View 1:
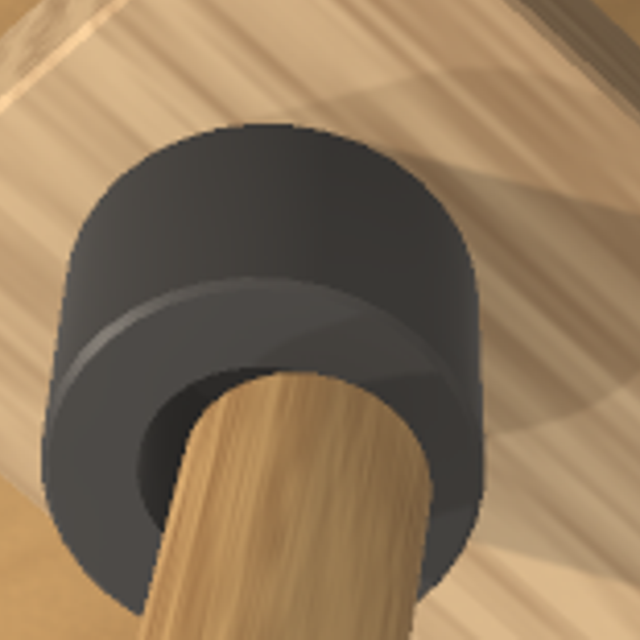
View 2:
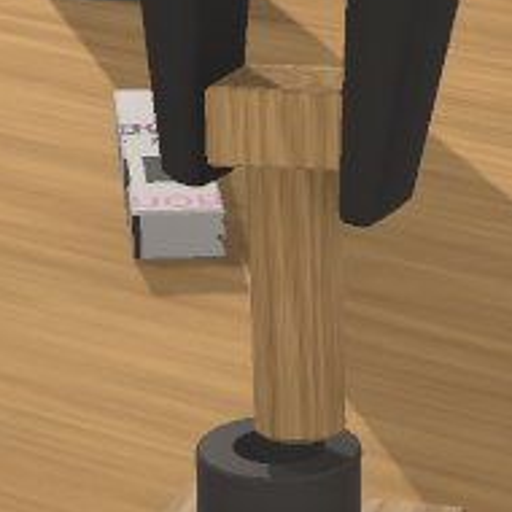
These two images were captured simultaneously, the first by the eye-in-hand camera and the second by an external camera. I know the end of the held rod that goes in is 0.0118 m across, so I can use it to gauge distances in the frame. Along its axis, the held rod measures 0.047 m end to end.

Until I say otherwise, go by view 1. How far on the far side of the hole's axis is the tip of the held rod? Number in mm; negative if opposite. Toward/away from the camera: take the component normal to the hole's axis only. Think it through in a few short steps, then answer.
View 1: tip at [308, 472], hole at [261, 473]
View 2: tip at [300, 431], hole at [279, 445]
Let g be the gap along the axis, d the offset away from view 1's camera, and s the offset to the right in view 1
s ≈ 2.2 mm
In view 1 it looks -0.2 mm out along the axis: 0.59 g + 0.81 d - 0.01 s = -0.2
In view 2 it looks 1.8 mm out along the axis: 0.92 g - 0.18 d - 0.35 s = 1.8
Solving: g = 2.4 mm, d = -2.0 mm
Final answer: -2.0

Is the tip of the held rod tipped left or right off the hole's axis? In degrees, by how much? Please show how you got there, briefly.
Tip at [308, 472]
10 mm back along its center line: [282, 600]
If it were straight, that would be at [303, 607]
The difference has a component of 21.2 px left
At about 22.21 px/mm, that's 21.2 / 22.21 = 1.0 mm
Its back end leans asin(1.0 / 10) = 6° that way, so its tip points right
Final answer: Right, 6 degrees

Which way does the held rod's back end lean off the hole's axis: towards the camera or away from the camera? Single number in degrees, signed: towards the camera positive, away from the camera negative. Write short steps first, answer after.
If it were straight, the held rod would be seen about 36° from end-on
It's seen about 35° from end-on
Its back end leans 36 - 35 = 1° towards the camera, so its tip points away from the camera
Final answer: 1
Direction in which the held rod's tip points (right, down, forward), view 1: [0.14, -0.31, 0.94]
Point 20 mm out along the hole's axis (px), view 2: [277, 302]
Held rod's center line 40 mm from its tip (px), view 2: [292, 129]
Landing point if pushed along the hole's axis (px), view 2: [300, 448]
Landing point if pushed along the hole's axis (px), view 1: [309, 441]

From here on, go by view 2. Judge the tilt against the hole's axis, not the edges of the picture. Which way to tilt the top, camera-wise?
Toward the camera.

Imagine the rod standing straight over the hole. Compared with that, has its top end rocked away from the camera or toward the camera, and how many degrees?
Away from the camera, 6 degrees.
